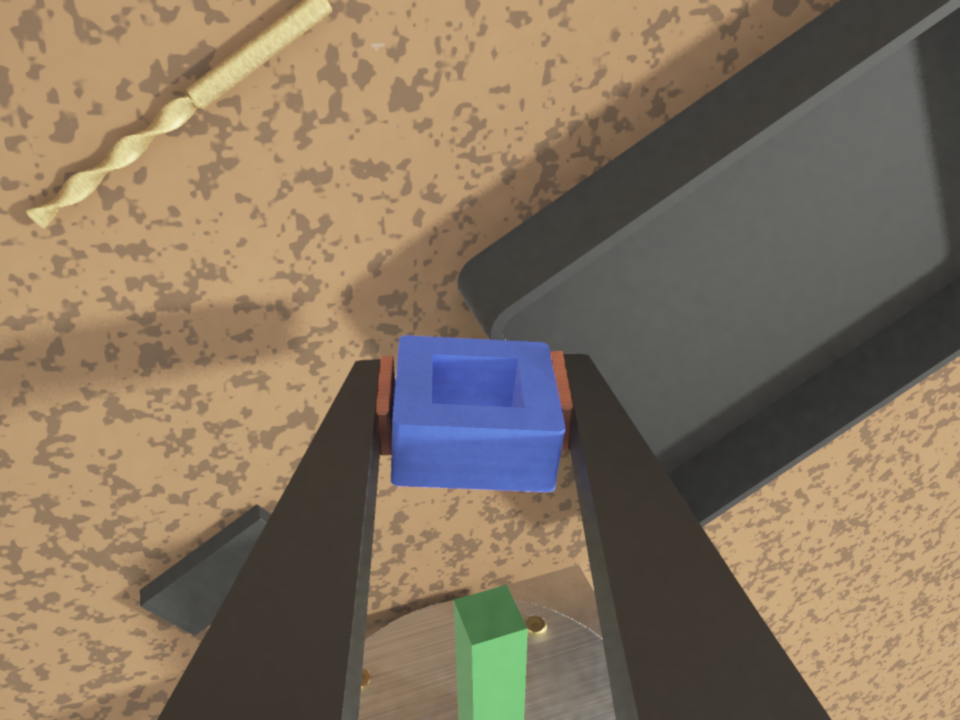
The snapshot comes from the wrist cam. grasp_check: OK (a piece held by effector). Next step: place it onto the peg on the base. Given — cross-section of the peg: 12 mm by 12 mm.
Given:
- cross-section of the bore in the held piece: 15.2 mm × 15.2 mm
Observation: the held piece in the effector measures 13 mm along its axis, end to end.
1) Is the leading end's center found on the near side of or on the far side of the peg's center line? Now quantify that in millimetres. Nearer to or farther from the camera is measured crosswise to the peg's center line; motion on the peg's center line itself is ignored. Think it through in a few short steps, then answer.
Leading end at (471, 439), peg at (489, 613)
Gap along the axis ≈ 45.7 mm
Pushed straight on, it lands at (474, 604)
Its miss has a component of 9.8 px to the far side
Scale that way ≈ 3.96 px/mm
Offset = 9.8 / 3.96 = 2.5 mm
So: 2.5 mm to the far side
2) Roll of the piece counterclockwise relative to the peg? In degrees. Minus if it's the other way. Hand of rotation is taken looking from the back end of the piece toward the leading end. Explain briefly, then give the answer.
Across its leading end, its midline runs from (393, 436) to (547, 443)
Matched to the peg, that would run from (396, 450) to (541, 429)
So it's rolled about 17° clockwise
So: -17
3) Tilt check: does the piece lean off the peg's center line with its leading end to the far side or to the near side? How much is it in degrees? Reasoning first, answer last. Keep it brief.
If it were straight, the piece would be seen about 49° from end-on
It's seen about 53° from end-on
Its back end leans 53 - 49 = 4° to the far side, so its leading end points to the near side
So: 4 degrees to the near side
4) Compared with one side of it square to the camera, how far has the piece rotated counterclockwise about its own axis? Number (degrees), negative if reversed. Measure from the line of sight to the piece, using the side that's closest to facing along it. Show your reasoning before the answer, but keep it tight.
Across its leading end, its midline runs from (393, 436) to (547, 443)
Square to the camera, that would run from (394, 432) to (547, 447)
So it's rolled about 5° counterclockwise
So: 5
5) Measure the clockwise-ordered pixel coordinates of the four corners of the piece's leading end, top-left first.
(397, 392), (539, 399), (555, 493), (389, 487)
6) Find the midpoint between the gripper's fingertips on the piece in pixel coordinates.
(472, 374)
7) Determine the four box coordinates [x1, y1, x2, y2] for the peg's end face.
[453, 584, 527, 645]
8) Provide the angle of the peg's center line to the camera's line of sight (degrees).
37
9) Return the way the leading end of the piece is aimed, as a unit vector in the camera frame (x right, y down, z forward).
[-0.08, 0.85, 0.53]
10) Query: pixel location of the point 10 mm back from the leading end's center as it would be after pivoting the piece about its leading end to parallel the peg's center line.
(470, 395)
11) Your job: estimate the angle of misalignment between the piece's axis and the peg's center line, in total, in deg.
7
